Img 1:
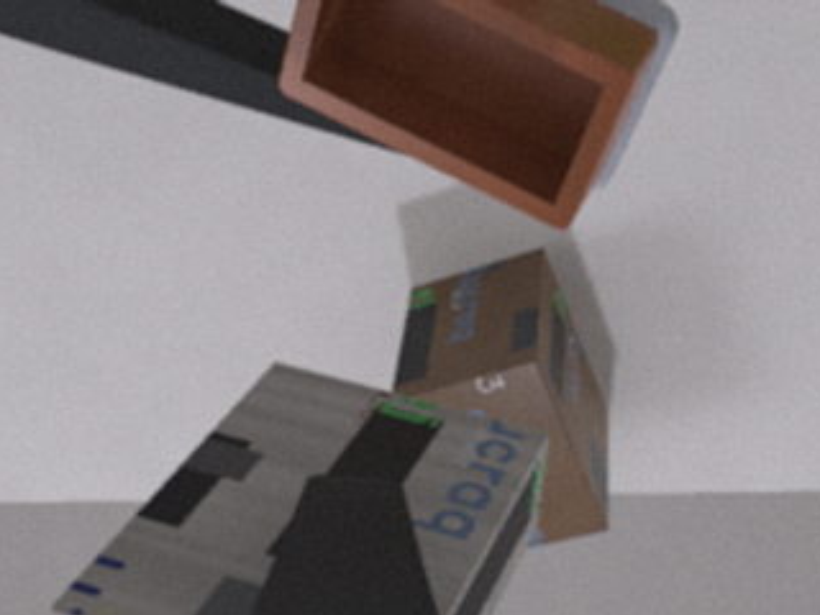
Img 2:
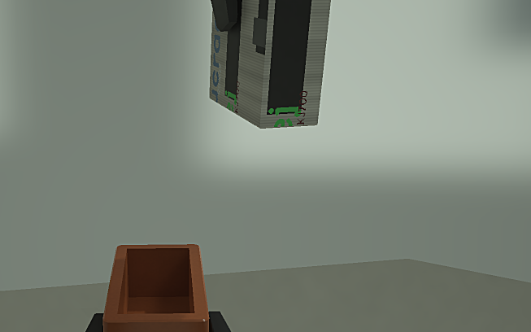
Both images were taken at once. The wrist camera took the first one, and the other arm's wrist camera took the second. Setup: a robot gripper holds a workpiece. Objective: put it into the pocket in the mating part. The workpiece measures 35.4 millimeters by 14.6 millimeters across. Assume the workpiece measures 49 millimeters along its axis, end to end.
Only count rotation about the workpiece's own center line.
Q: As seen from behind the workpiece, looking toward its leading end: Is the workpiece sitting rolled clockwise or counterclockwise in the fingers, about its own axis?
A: counterclockwise

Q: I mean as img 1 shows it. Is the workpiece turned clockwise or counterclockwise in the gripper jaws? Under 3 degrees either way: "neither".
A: counterclockwise

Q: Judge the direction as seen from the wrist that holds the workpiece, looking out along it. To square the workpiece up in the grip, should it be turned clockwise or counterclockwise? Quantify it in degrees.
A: clockwise, 5 degrees

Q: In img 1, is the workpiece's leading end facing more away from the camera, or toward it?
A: away
